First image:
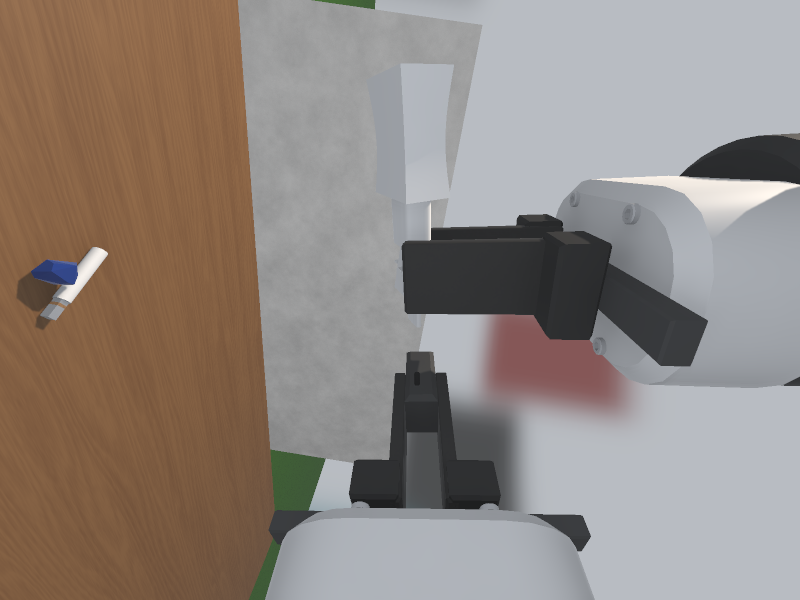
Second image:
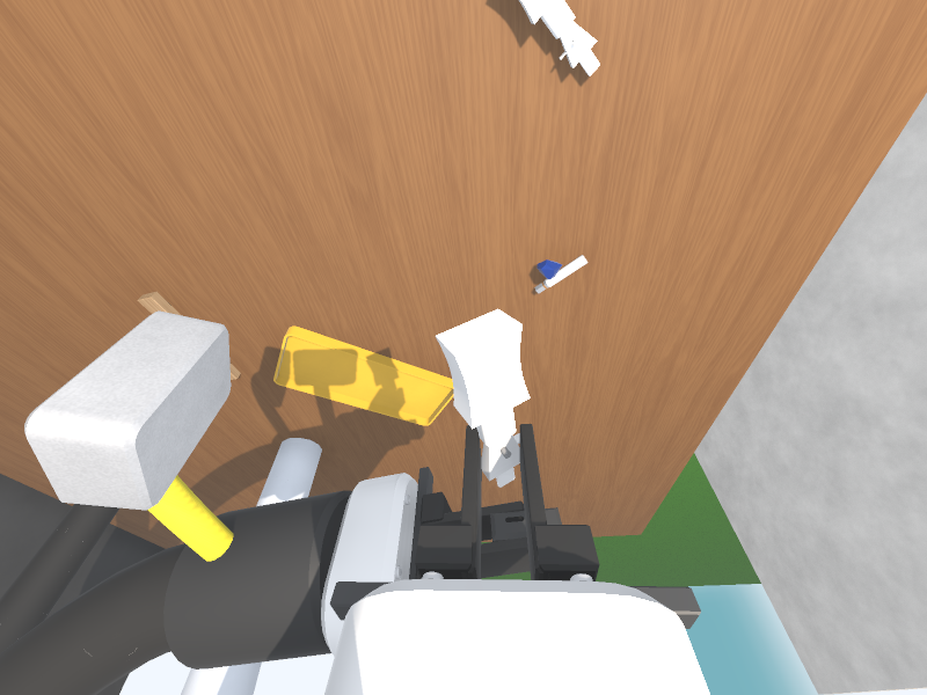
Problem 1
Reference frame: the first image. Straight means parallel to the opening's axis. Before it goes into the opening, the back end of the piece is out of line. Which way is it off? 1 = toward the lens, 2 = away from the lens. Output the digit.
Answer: 1
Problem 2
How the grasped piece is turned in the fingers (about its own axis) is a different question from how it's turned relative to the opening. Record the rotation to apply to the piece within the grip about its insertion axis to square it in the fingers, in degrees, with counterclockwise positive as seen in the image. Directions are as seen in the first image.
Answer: -30.6°
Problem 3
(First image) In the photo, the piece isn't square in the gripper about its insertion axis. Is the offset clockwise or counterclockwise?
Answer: Counterclockwise
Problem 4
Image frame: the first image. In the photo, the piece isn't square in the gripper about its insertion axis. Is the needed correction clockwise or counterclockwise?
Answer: Clockwise
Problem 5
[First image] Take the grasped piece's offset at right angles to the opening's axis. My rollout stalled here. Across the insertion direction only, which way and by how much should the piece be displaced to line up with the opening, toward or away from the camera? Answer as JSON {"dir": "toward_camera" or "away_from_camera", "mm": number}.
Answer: {"dir": "away_from_camera", "mm": 1.8}
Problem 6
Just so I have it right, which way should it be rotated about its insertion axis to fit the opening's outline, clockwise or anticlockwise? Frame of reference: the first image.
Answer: Clockwise
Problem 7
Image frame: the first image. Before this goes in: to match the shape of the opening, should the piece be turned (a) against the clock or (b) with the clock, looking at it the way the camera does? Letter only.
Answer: b
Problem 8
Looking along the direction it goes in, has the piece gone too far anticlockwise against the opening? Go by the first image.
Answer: Yes
